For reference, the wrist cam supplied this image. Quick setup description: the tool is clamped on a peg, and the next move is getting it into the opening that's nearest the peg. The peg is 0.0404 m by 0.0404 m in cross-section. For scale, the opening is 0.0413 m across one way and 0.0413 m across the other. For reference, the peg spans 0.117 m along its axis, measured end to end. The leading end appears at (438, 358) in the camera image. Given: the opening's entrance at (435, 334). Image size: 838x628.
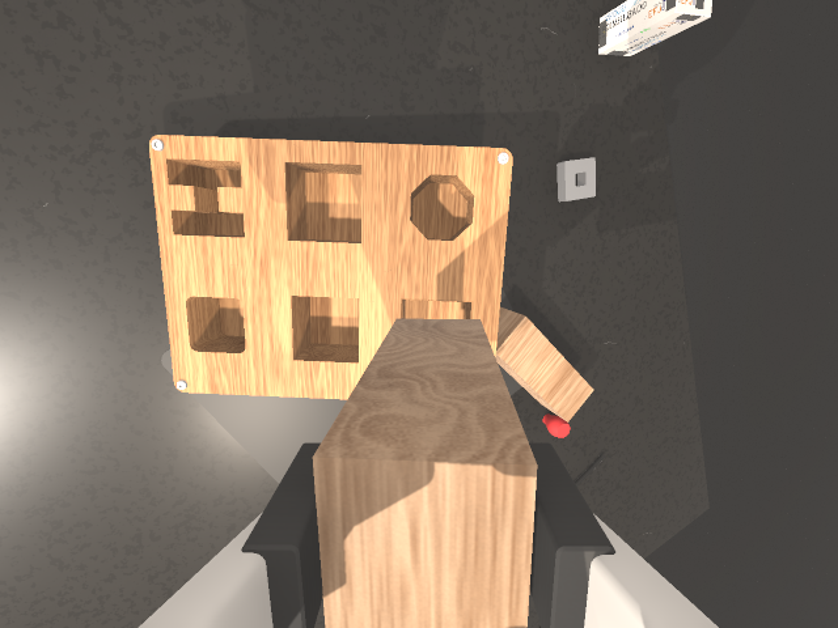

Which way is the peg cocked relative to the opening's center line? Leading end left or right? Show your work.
Leading end at (438, 358)
50 mm back along its center line: (434, 403)
If it were straight, that would be at (442, 404)
The difference has a component of 7.8 px left
At about 2.75 px/mm, that's 7.8 / 2.75 = 2.8 mm
Its tail end leans asin(2.8 / 50) = 3° that way, so its leading end points right
=> Right

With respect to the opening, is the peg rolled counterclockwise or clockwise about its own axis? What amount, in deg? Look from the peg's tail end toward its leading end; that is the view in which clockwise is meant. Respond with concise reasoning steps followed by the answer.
Across its leading end, its midline runs from (397, 358) to (479, 359)
Matched to the opening, that would run from (397, 356) to (479, 361)
So it's rolled about 3° counterclockwise
=> Counterclockwise, 3 degrees

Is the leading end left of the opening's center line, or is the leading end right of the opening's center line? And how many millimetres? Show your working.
Leading end at (438, 358), opening at (435, 334)
Gap along the axis ≈ 44.8 mm
Pushed straight in, it lands at (435, 334)
Its miss has a component of 0.0 px left
Scale that way ≈ 1.64 px/mm
Offset = 0.0 / 1.64 = 0.0 mm
=> 0.0 mm

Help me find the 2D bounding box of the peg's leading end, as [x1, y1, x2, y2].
[396, 318, 480, 398]

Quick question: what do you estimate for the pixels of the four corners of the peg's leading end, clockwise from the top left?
(396, 318), (480, 319), (478, 398), (398, 396)

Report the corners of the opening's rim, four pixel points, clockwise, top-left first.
(402, 299), (471, 302), (467, 368), (400, 365)

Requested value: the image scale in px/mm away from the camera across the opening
1.6

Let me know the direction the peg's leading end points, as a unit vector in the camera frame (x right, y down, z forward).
[0.07, -0.21, 0.98]

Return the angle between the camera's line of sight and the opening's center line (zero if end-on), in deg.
15 degrees

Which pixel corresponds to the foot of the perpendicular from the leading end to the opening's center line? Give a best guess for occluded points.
(438, 358)
